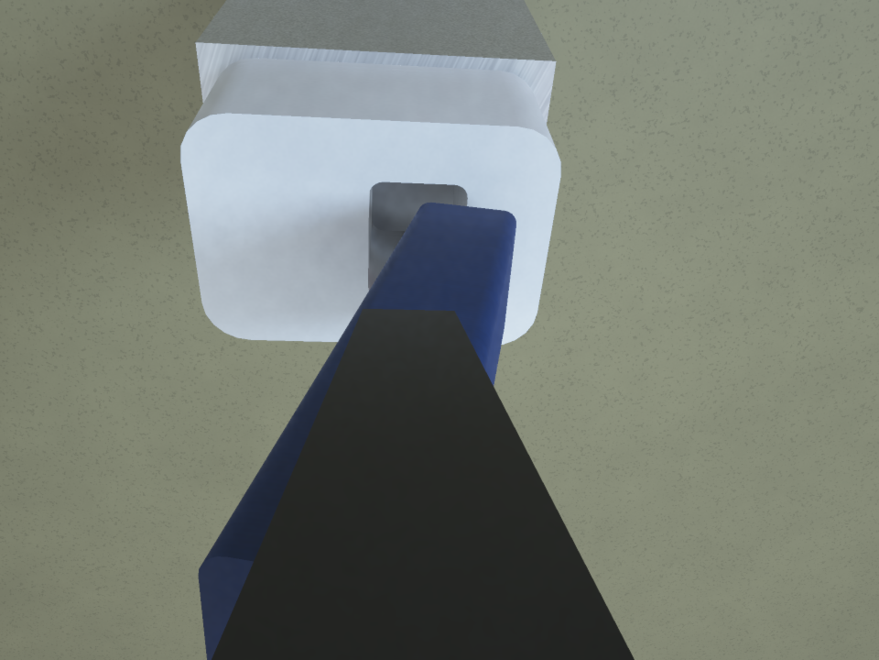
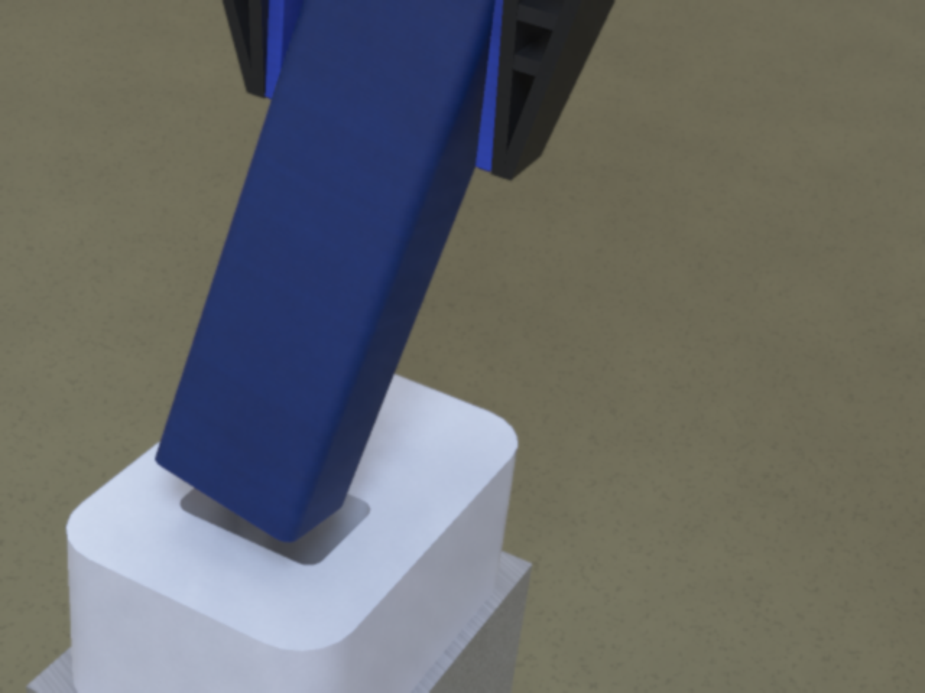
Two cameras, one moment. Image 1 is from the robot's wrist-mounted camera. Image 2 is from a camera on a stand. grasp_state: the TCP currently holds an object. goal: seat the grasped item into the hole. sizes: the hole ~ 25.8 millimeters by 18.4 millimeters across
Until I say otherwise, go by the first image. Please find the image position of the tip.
(462, 272)
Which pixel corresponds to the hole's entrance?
(416, 244)
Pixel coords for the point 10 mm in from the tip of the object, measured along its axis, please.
(454, 293)
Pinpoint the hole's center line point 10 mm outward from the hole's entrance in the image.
(417, 271)
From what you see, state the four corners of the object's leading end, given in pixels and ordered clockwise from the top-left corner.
(418, 200), (518, 212), (503, 339), (411, 327)
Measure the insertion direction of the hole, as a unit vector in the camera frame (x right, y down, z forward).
[-0.04, -0.60, 0.80]
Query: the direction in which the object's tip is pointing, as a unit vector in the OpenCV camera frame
[0.16, -0.44, 0.89]
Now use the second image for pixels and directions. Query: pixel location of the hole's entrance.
(275, 506)
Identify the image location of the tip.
(250, 481)
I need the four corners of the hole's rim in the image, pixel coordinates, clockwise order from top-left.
(172, 506), (241, 447), (376, 506), (313, 570)
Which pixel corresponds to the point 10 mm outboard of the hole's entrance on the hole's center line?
(278, 455)
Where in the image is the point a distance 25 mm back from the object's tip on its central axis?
(300, 340)
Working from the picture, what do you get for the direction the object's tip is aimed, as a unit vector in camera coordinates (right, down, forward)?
[-0.34, 0.84, 0.43]
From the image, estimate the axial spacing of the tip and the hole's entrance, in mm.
11
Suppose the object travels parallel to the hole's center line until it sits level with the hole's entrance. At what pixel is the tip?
(248, 535)
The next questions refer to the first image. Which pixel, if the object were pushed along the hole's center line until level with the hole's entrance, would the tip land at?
(458, 243)
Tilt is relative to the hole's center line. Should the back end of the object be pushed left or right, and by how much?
Right, 10.6°
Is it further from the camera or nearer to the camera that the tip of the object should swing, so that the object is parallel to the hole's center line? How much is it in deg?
11.4° nearer
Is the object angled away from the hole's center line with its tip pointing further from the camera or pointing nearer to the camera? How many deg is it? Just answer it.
11.4° further
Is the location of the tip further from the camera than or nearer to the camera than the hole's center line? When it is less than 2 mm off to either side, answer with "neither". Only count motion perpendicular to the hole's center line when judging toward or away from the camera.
neither
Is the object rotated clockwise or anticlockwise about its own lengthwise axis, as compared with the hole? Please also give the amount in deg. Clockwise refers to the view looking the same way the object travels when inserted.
0.4° anticlockwise
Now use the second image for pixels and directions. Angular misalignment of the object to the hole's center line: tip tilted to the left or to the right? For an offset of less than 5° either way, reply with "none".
Left
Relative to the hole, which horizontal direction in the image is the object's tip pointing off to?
Left
